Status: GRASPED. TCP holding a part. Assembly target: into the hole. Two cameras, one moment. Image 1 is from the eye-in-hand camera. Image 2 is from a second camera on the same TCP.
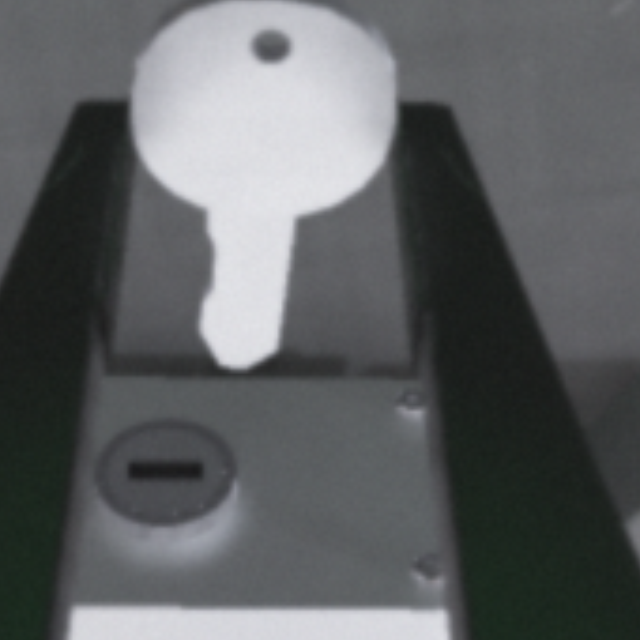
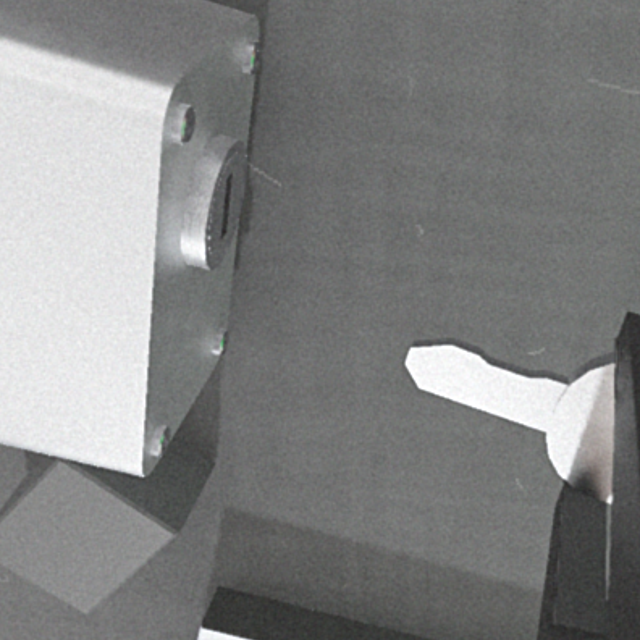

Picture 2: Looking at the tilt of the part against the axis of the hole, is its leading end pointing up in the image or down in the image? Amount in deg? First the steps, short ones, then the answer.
Leading end at (409, 351)
20 mm back along its center line: (541, 398)
If it were straight, that would be at (545, 387)
The difference has a component of 11.7 px down in the image
At about 6.86 px/mm, that's 11.7 / 6.86 = 1.7 mm
Its rear end leans asin(1.7 / 20) = 5° that way, so its leading end points up in the image
Final answer: up, 5°
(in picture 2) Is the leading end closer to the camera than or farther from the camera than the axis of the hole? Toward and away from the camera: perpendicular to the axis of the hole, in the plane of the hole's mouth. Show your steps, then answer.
Picture 2: leading end at (409, 351), hole at (226, 205)
Picture 1: leading end at (233, 359), hole at (165, 470)
Let g be the gap along the axis, d the offset away from picture 2's camera, and s the offset downward in picture 2
s ≈ 13.0 mm
In picture 2 it looks 27.6 mm out along the axis: 0.98 g + 0.22 d - 0.01 s = 27.6
In picture 1 it looks 8.2 mm across the axis (right is positive): 0.58 d + 0.81 s = 8.2
Solving: g = 29.2 mm, d = -4.0 mm
Final answer: closer
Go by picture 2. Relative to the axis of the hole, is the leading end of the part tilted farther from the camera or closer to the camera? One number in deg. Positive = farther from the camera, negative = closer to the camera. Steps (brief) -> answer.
If it were straight, the part would be seen about 88° from end-on
It's seen about 90° from end-on
Its rear end leans 90 - 88 = 2° farther from the camera, so its leading end points closer to the camera
Final answer: -2
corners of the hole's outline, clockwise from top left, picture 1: (129, 461), (203, 462), (202, 479), (127, 479)
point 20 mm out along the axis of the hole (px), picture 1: (160, 356)
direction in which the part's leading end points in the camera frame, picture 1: [-0.10, 0.80, 0.59]
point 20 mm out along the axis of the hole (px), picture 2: (368, 245)
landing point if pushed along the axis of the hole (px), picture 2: (197, 295)
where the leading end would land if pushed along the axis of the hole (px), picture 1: (234, 533)
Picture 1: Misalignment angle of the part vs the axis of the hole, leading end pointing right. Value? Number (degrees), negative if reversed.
-5
